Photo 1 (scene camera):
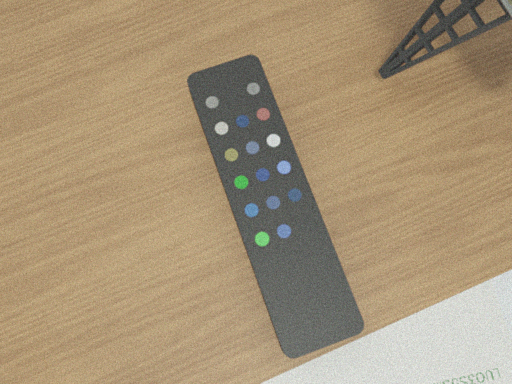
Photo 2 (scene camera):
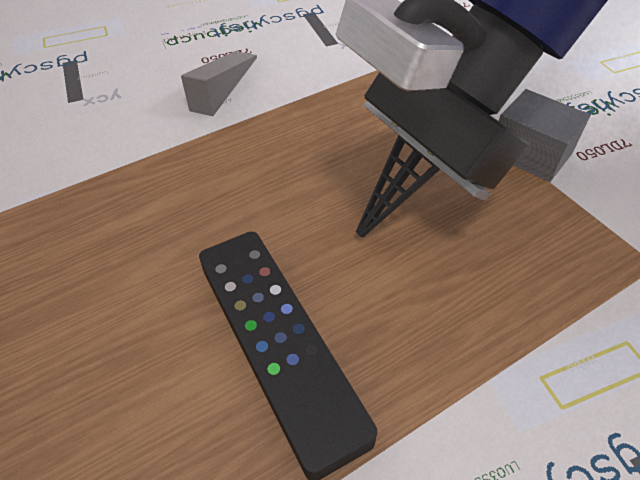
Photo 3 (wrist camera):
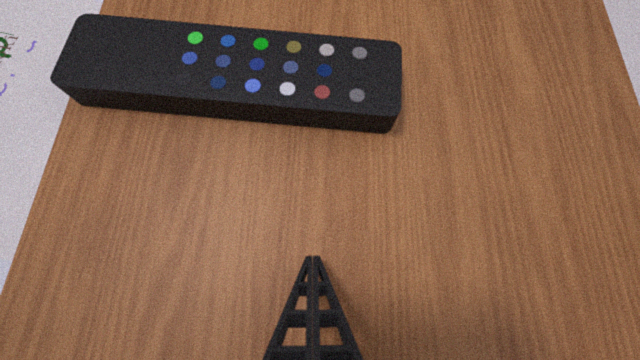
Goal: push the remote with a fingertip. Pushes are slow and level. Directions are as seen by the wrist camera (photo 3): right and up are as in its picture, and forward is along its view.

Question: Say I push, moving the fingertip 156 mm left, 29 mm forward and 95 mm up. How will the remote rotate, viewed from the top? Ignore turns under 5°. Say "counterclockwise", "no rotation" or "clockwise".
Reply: no rotation

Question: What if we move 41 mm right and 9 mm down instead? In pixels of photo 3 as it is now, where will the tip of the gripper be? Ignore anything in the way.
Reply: [414, 283]

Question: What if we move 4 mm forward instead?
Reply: [311, 257]

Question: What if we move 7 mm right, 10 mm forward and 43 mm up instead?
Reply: [328, 156]
